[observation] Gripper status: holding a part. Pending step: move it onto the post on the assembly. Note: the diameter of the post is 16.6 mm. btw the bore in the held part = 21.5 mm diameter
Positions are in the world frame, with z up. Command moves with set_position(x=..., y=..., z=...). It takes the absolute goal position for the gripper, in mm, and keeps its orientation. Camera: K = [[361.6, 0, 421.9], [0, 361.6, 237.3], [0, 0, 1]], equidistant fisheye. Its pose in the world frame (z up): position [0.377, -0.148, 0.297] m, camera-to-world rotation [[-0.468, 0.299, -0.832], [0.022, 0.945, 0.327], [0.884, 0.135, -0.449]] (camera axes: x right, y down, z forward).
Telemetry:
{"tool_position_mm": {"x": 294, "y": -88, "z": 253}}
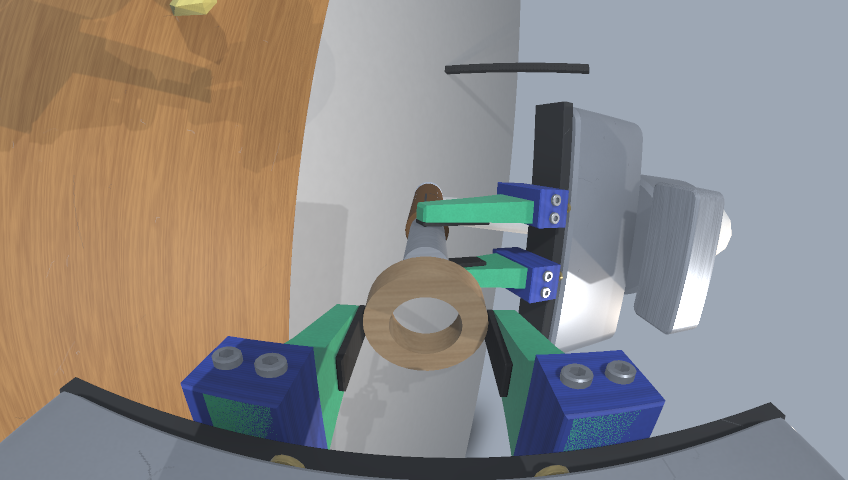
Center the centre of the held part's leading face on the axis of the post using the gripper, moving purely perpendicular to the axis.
set_position(x=294, y=-95, z=253)
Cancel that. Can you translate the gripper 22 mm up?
set_position(x=294, y=-88, z=275)
